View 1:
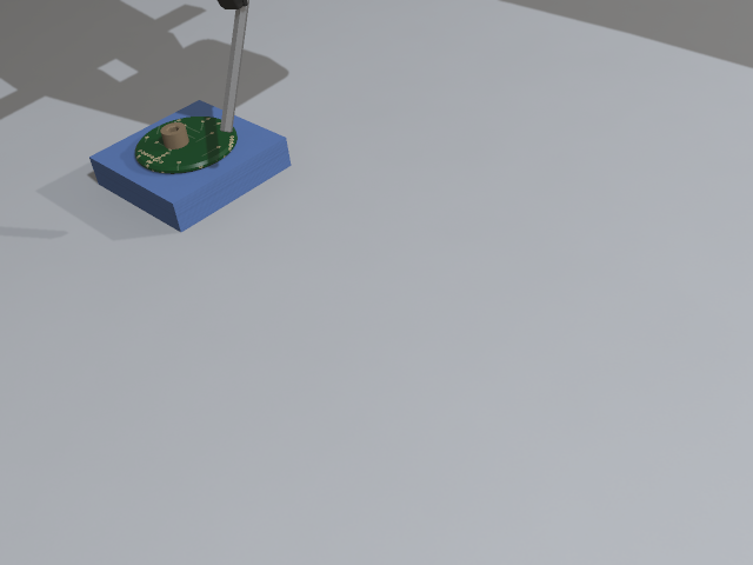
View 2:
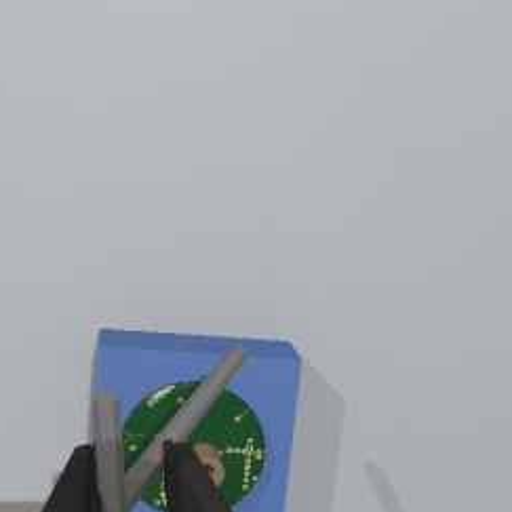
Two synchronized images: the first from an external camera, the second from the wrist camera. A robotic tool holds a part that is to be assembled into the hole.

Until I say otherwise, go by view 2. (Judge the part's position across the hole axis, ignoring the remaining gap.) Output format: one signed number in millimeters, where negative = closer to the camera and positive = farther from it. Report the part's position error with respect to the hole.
-34
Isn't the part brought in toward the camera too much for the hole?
Yes
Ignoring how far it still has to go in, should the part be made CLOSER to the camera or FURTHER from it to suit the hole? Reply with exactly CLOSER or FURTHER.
FURTHER
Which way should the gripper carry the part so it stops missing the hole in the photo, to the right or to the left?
It should carry it to the left.
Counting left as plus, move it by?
16 mm
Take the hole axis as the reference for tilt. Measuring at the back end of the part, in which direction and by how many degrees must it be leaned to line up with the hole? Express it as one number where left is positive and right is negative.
-30°
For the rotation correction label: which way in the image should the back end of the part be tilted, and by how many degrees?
Right, 30°
